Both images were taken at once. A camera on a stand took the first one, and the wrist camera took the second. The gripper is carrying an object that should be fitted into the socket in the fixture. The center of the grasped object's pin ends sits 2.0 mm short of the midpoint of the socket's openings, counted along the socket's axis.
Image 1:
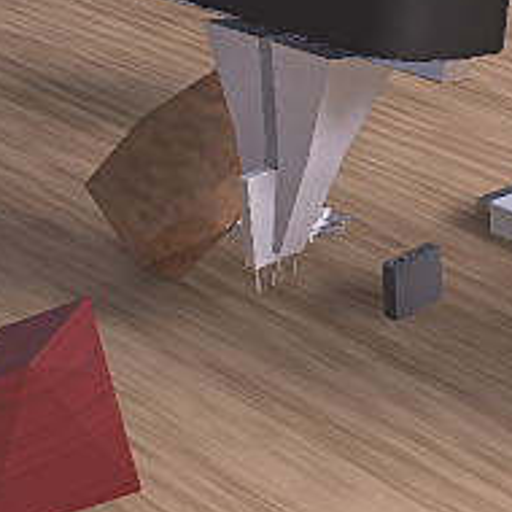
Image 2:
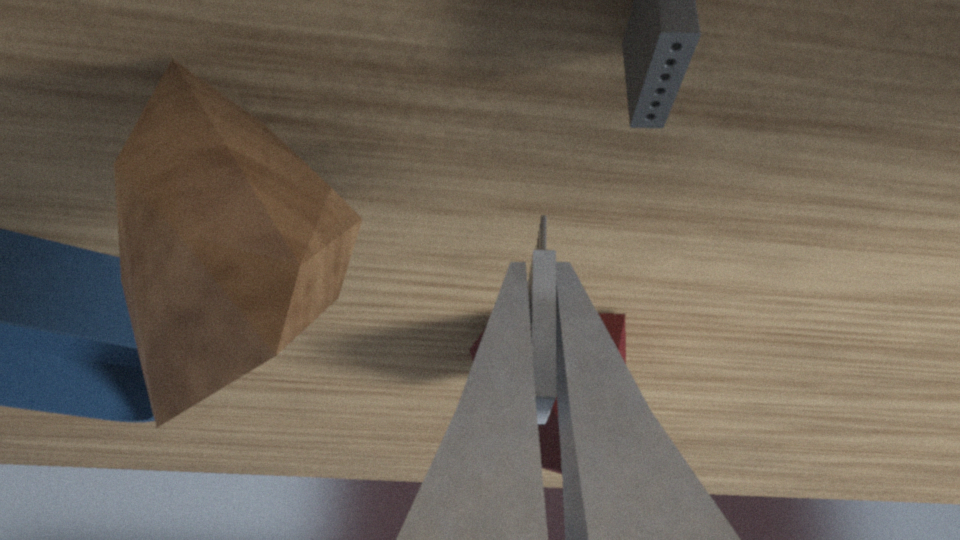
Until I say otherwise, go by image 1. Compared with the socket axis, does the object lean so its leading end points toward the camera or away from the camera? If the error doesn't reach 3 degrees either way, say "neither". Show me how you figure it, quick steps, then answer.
If it were straight, the object would be seen about 65° from end-on
It's seen about 66° from end-on
Its tail end leans 66 - 65 = 1° away from the camera, so its leading end points toward the camera
So: neither

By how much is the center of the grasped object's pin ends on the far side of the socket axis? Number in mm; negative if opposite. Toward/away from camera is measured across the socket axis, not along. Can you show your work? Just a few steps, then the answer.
Image 1: leading end at x=277, y=283, socket at x=411, y=255
Image 2: leading end at x=540, y=235, socket at x=662, y=84
Let g be the gap along the axis, d the offset away from image 1's camera, and s the offset to the right in image 1
s ≈ -34.2 mm
In image 1 it looks -5.2 mm out along the axis: 0.91 g + 0.41 d + 0.01 s = -5.2
In image 2 it looks 20.8 mm out along the axis: 0.77 g - 0.57 d - 0.29 s = 20.8
Solving: g = 2.0 mm, d = -16.4 mm
So: -16.4

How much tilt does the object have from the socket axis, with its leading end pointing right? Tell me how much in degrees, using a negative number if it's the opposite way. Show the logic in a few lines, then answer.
Leading end at x=277, y=283
30 mm back along its center line: x=266, y=170
If it were straight, that would be at x=269, y=171
The difference has a component of 2.7 px left
At about 4.1 px/mm, that's 2.7 / 4.1 = 0.7 mm
Its tail end leans asin(0.7 / 30) = 1° that way, so its leading end points right
So: +1
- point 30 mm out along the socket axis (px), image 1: x=406, y=146
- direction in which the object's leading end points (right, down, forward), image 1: [0.06, 0.95, 0.31]
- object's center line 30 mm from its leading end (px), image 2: x=538, y=408
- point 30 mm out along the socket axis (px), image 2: x=690, y=306
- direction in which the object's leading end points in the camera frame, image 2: [0.05, -0.90, 0.43]
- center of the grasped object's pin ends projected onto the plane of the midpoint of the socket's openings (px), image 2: x=540, y=225
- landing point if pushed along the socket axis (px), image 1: x=277, y=290
